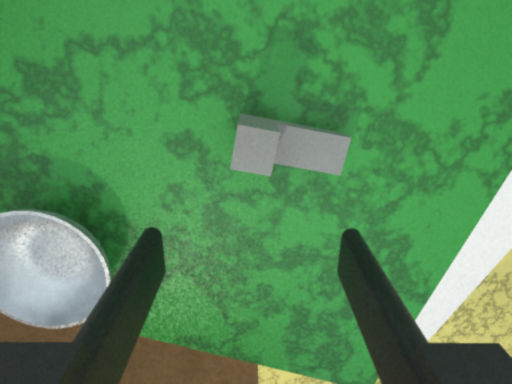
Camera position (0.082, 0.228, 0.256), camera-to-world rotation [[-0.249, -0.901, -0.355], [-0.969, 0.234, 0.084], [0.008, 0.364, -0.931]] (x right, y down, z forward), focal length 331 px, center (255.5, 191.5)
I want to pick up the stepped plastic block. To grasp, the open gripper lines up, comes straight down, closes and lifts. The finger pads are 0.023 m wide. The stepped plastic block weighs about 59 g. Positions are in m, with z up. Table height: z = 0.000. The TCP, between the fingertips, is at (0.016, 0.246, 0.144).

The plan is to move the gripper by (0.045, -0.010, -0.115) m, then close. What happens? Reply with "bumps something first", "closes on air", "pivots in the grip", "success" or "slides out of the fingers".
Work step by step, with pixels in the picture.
Open fingertips: (198, 98) and (300, 99)
Their height above the table: 0.029 m
Way in: clear.
Between the pads: nothing. They close 0.002 m to the side of it.
Answer: closes on air

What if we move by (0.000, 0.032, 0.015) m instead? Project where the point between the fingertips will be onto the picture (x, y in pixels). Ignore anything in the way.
(166, 292)

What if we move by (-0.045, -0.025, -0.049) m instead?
(313, 262)

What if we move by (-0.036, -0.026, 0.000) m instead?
(333, 308)
